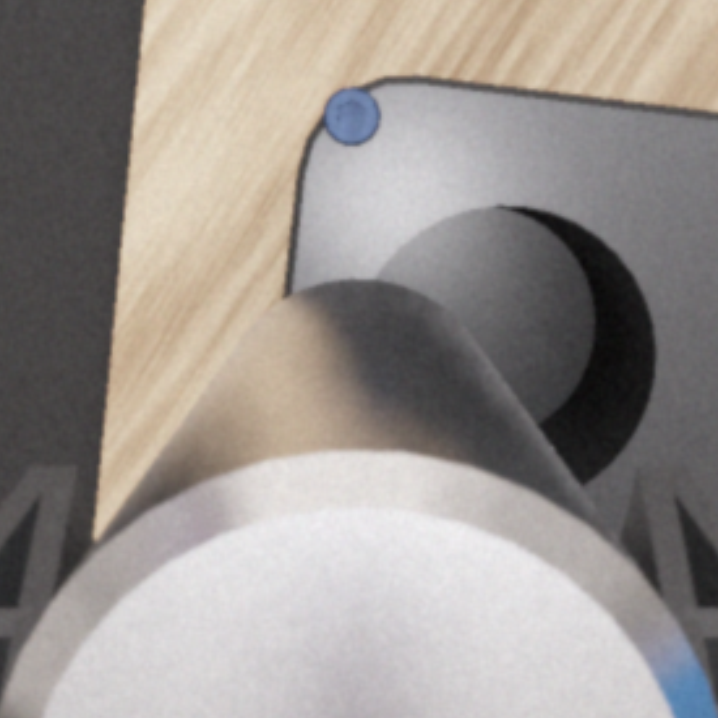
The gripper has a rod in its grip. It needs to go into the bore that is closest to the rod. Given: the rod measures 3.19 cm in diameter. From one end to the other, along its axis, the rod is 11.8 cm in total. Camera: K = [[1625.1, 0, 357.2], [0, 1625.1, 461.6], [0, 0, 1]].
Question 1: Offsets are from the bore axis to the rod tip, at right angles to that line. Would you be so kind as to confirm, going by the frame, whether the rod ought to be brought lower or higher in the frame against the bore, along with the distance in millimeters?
Higher, 6.6 mm

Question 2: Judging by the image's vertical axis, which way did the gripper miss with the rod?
Down

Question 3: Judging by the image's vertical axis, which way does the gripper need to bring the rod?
Up

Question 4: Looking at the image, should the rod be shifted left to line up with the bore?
No
